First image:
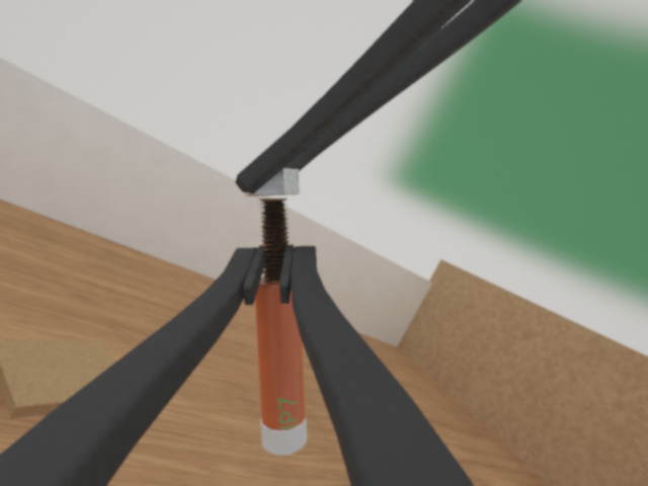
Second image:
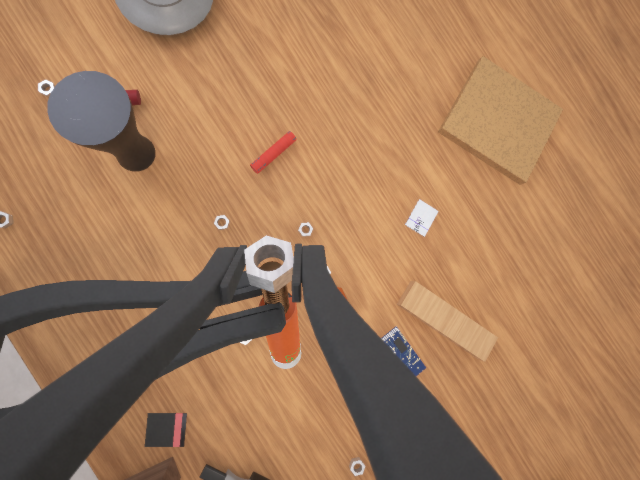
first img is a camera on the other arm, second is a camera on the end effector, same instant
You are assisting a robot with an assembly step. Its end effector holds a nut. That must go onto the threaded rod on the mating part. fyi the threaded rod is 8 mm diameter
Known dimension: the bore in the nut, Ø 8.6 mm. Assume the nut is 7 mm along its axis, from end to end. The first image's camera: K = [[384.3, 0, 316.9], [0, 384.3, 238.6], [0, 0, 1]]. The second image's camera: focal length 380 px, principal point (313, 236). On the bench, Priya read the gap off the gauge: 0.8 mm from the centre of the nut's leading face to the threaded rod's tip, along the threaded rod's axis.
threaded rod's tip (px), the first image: (273, 198)
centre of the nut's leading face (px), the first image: (272, 195)
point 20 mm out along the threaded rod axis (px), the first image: (270, 122)
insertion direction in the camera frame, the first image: [0.03, 0.99, 0.13]
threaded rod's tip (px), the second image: (271, 272)
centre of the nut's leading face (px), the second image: (271, 270)
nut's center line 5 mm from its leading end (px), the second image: (269, 261)
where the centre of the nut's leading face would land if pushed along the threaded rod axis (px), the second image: (271, 271)
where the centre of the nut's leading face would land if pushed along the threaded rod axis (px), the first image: (272, 198)
